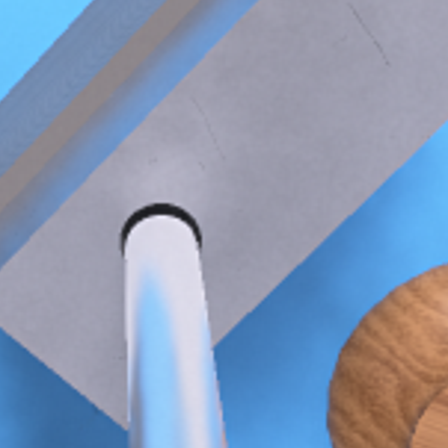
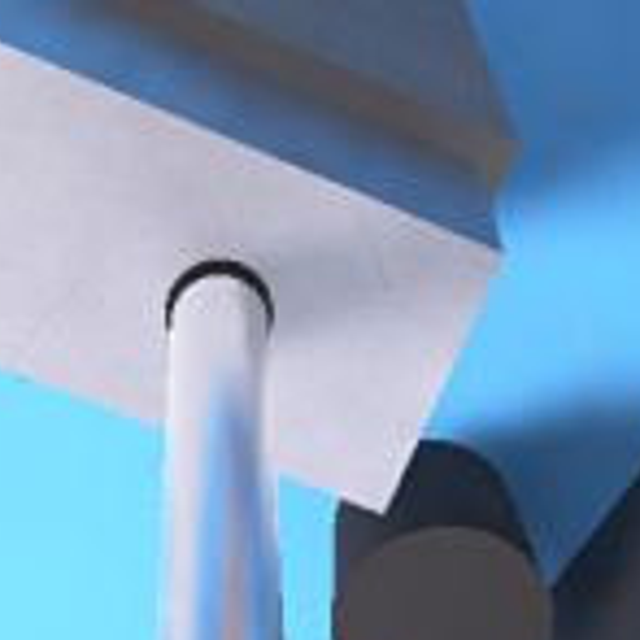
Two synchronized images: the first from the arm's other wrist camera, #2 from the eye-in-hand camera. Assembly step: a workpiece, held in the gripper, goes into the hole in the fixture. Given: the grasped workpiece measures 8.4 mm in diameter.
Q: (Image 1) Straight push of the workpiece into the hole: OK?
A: Yes. It's lined up and straight, so push it straight in.
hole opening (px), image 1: (160,241)
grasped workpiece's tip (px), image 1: (161,249)
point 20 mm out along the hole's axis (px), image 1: (166,305)
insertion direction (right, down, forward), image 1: [0.00, -0.38, 0.92]
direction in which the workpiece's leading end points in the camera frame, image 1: [0.00, -0.38, 0.92]
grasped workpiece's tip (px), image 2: (219,324)
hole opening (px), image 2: (219,314)
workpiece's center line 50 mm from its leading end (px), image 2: (219,571)
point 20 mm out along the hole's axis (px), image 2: (219,398)
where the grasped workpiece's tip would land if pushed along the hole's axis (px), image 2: (219,314)
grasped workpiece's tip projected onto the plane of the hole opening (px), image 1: (160,241)
